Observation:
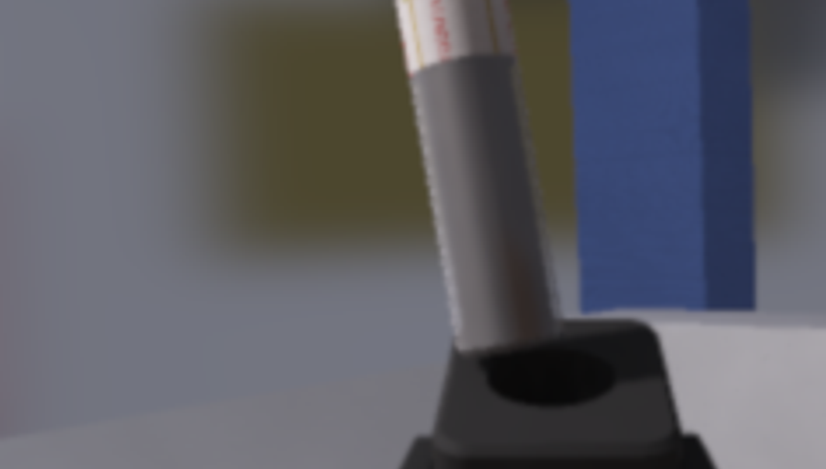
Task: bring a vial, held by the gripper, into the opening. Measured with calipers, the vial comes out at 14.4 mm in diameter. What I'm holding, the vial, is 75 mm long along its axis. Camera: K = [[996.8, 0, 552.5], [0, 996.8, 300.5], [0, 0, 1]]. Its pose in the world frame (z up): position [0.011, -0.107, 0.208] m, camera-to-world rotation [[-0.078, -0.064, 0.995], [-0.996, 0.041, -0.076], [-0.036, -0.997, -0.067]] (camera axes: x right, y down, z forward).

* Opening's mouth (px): (551, 376)
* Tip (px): (512, 348)
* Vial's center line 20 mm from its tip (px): (487, 200)
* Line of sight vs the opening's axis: 63°
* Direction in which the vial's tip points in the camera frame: [0.17, 0.99, 0.00]
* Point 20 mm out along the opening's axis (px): (550, 231)
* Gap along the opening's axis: 3 mm
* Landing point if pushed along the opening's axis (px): (513, 366)
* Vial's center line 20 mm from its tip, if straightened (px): (509, 203)
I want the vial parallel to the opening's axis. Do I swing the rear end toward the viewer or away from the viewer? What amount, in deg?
22° toward
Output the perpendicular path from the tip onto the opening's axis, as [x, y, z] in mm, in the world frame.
[-3.1, -4.9, -1.0]
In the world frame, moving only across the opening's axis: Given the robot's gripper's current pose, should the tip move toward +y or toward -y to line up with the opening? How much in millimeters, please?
5 mm -y
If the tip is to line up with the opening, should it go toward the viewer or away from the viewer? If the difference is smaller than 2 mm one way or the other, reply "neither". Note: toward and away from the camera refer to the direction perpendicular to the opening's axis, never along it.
Toward
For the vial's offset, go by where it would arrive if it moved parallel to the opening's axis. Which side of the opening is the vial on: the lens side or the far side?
the far side
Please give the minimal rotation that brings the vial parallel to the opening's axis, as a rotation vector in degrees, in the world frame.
[7, -23, 2]
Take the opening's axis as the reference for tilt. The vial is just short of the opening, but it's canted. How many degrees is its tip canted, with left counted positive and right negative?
-9°
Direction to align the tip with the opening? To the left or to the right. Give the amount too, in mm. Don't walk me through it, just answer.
5 mm right
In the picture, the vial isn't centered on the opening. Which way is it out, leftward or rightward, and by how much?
Leftward, 5 mm
